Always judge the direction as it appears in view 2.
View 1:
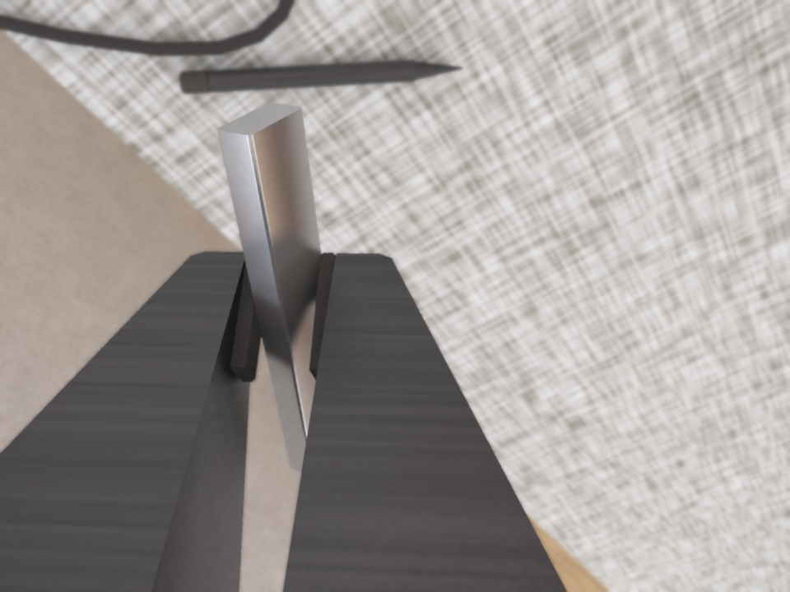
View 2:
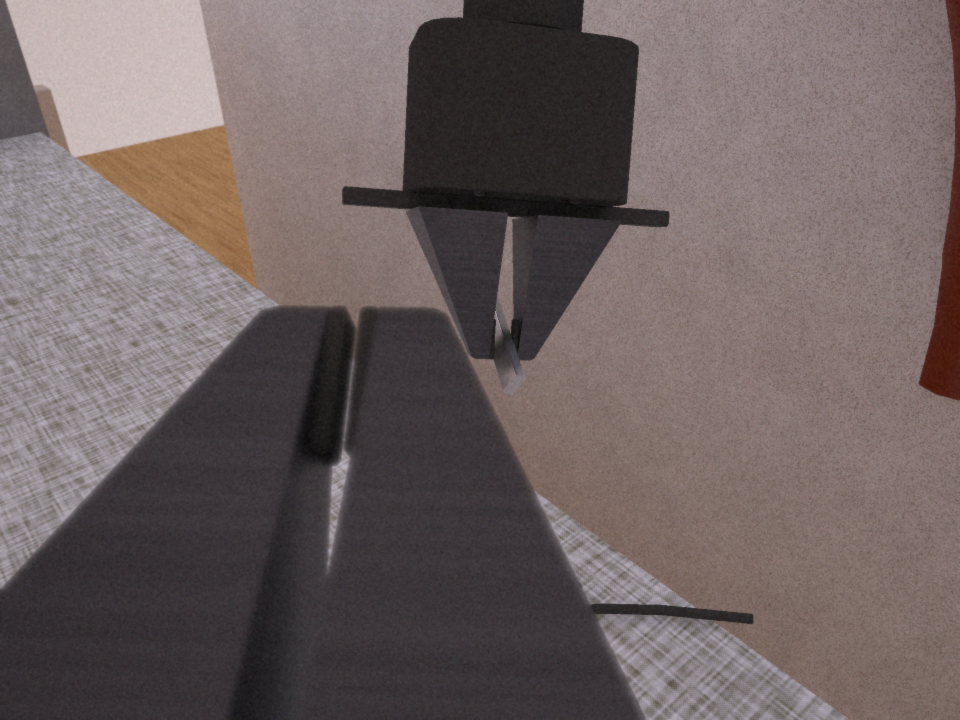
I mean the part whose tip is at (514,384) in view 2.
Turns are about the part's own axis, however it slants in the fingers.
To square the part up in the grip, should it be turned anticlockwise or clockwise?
Anticlockwise
